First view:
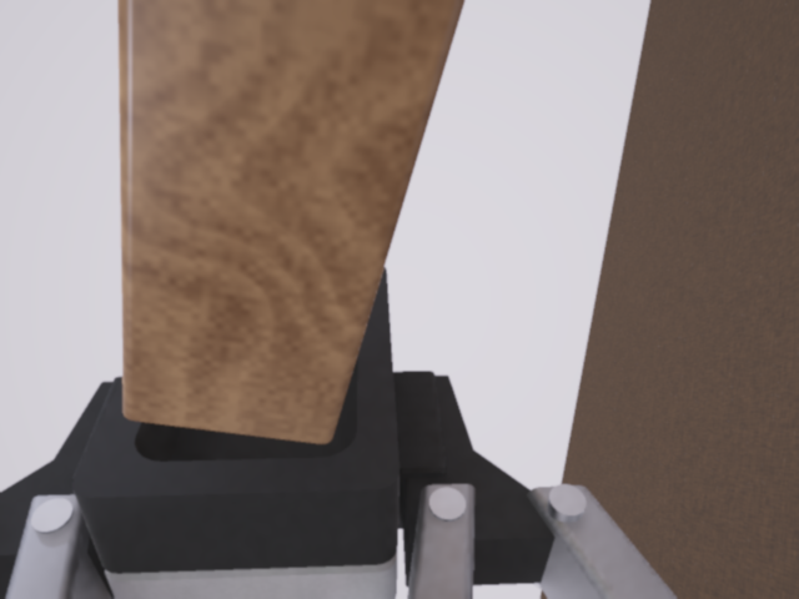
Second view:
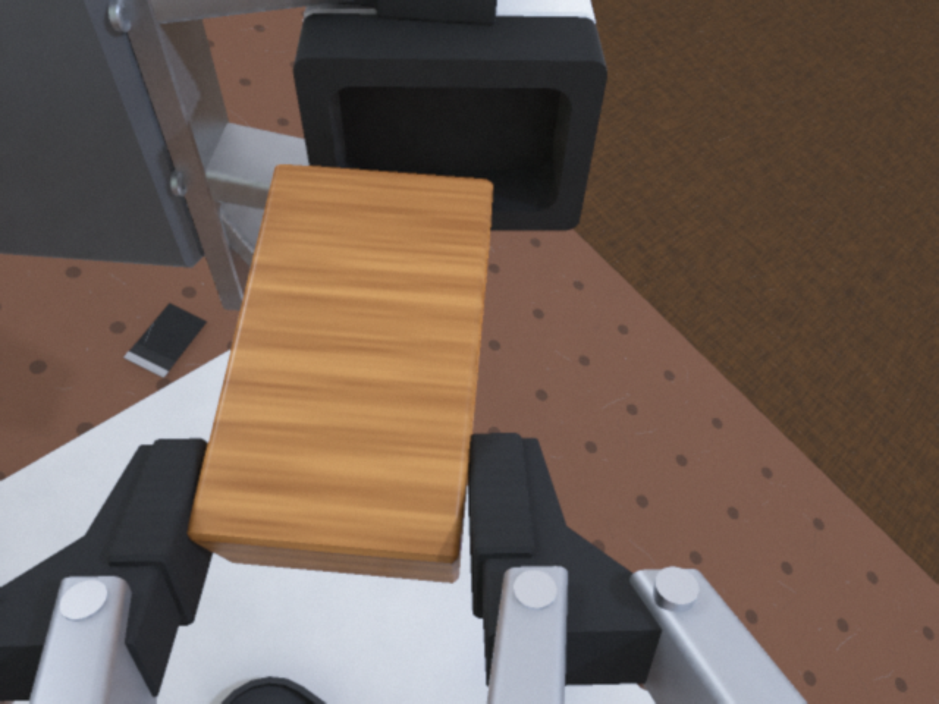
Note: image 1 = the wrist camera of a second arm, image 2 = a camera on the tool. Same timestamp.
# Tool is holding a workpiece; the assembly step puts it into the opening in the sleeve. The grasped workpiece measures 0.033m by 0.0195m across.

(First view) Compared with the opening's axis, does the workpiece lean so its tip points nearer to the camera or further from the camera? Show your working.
If it were straight, the workpiece would be seen about 56° from end-on
It's seen about 48° from end-on
Its rear end leans 56 - 48 = 8° nearer to the camera, so its tip points further from the camera
=> further
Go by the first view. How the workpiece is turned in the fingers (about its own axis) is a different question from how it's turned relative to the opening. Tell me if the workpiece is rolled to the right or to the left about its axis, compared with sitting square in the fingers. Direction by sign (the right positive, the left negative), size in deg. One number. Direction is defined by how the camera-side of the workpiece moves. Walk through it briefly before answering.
Across its tip, its midline runs from [170, 308] to [330, 333]
Square in the fingers, that would run from [170, 307] to [330, 334]
So it's rolled about 1° to the right
=> 1
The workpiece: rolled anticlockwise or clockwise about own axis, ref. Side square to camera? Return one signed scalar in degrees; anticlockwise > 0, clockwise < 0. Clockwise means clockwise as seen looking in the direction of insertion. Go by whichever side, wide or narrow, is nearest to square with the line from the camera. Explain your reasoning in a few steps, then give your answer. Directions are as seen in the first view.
Across its tip, its midline runs from [170, 308] to [330, 333]
Square to the camera, that would run from [169, 310] to [330, 332]
So it's rolled about 2° clockwise
=> -2
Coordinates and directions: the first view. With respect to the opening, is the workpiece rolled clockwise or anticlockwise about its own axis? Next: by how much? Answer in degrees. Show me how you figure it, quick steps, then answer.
Across its tip, its midline runs from [170, 308] to [330, 333]
Matched to the opening, that would run from [170, 307] to [330, 334]
So it's rolled about 1° anticlockwise
=> anticlockwise, 1°
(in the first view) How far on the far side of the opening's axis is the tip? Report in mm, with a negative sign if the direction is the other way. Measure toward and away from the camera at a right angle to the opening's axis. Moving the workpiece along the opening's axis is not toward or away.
-10.1
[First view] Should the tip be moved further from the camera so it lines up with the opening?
yes
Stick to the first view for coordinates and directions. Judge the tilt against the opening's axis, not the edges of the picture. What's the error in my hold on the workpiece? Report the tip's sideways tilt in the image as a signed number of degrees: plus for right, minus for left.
-12°
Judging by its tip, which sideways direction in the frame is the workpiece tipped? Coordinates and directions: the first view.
Left
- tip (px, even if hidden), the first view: [252, 321]
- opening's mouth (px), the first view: [264, 352]
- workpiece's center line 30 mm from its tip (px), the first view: [291, 63]
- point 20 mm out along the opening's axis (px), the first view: [247, 220]
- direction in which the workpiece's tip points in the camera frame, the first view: [-0.25, 0.75, 0.61]
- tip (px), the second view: [389, 206]
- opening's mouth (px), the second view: [450, 154]
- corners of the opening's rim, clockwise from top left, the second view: [325, 86], [575, 88], [556, 211], [343, 211]
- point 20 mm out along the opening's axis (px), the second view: [452, 236]
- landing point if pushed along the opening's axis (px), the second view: [391, 159]
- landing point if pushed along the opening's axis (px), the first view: [262, 401]
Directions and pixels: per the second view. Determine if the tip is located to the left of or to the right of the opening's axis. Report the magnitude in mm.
left, 10.0 mm
